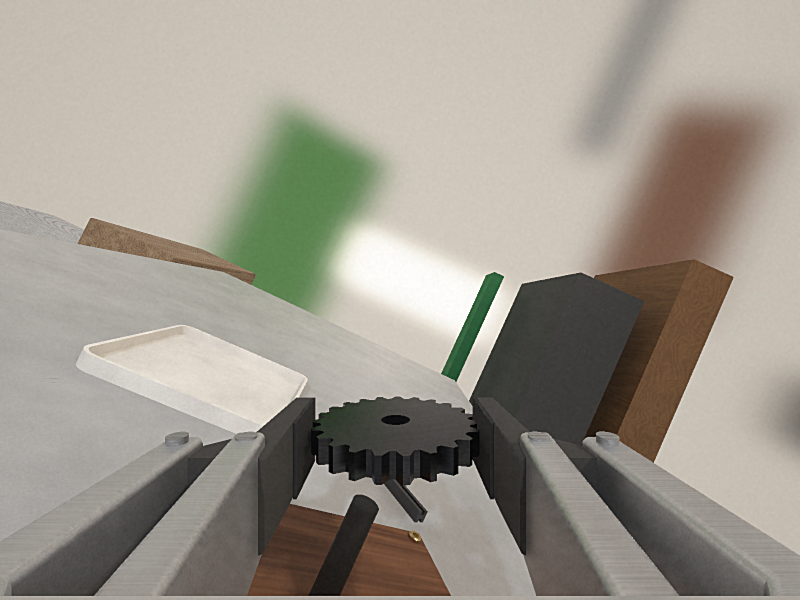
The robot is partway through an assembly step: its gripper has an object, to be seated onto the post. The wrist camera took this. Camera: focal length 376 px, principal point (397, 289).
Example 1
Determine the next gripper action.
Swing the object's back end 24° to the right and 6° away from the viewer, pivoting on its lower end. Shift the object 0.6 mm toward the viewer. Then slide it straight on.
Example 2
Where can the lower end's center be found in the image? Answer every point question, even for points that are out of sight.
(395, 442)
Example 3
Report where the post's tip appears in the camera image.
(366, 503)
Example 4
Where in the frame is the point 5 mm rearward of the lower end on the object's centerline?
(395, 427)
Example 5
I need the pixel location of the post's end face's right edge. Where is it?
(378, 510)
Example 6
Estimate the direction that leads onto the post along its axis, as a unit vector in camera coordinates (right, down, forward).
[-0.42, 0.91, -0.03]
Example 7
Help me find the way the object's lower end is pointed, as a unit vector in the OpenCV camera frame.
[0.00, 1.00, 0.00]
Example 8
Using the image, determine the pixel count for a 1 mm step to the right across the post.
3.2
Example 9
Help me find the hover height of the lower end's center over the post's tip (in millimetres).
20.9 mm
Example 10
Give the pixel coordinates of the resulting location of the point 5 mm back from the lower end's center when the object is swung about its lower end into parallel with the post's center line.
(402, 428)
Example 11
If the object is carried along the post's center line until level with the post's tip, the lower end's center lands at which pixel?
(367, 503)
